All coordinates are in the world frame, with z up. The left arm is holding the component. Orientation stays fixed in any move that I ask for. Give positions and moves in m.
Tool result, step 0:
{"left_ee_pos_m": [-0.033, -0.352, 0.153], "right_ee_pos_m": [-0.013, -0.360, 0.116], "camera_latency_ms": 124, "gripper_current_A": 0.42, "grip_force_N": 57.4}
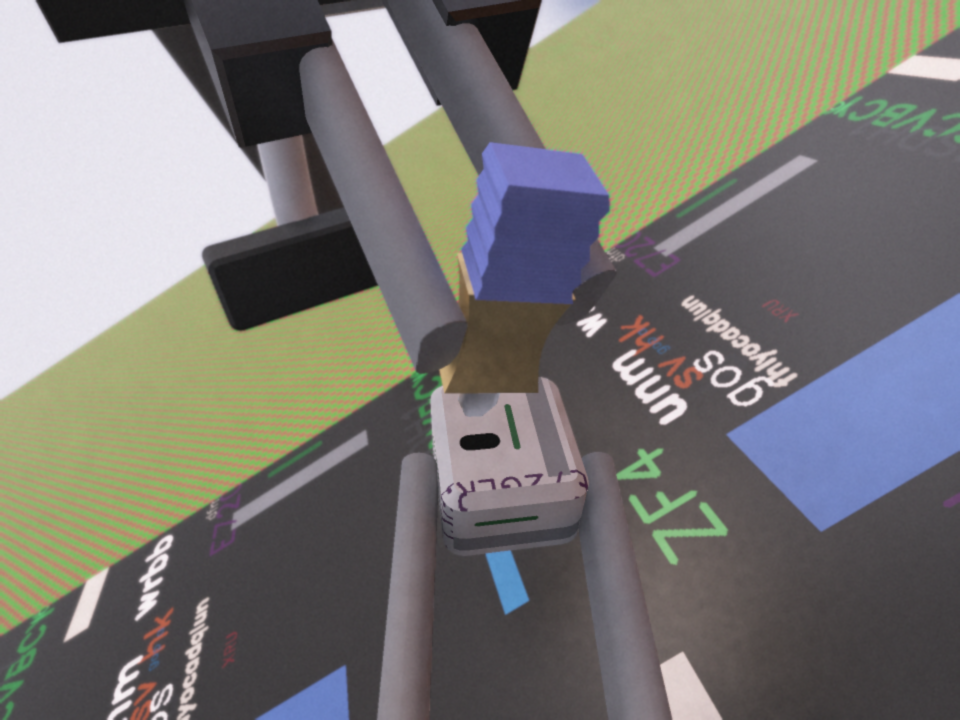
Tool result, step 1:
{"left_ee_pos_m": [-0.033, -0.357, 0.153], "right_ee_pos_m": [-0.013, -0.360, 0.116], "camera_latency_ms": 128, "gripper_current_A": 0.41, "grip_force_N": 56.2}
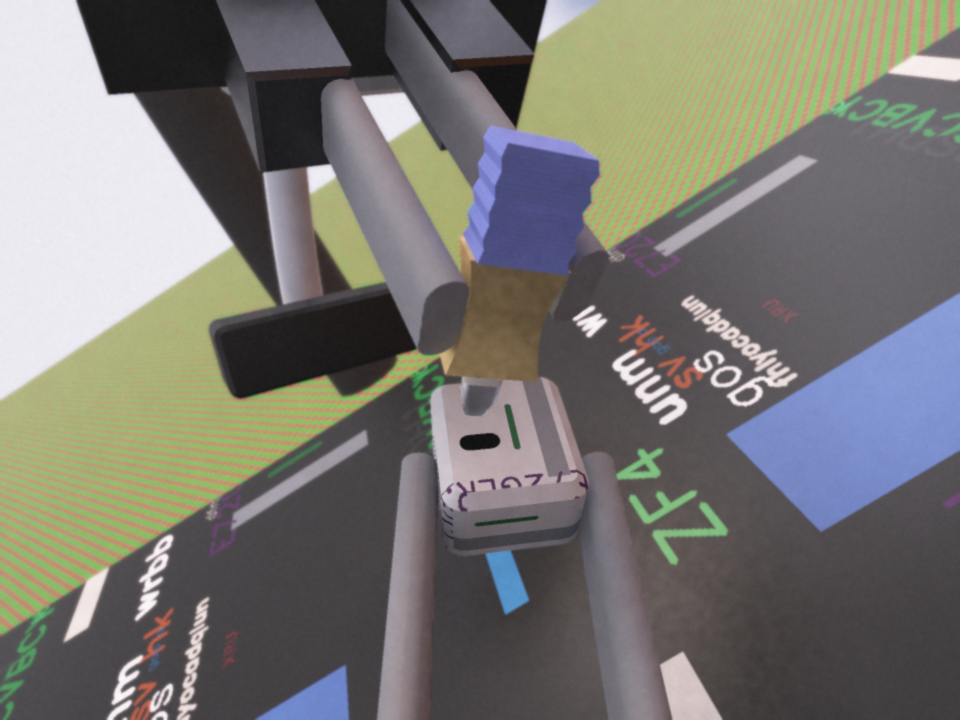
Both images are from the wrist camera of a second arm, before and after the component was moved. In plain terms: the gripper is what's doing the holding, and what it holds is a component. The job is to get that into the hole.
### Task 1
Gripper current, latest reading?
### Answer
0.41 A

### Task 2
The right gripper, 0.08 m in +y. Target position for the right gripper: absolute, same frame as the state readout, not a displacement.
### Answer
[-0.013, -0.280, 0.116]
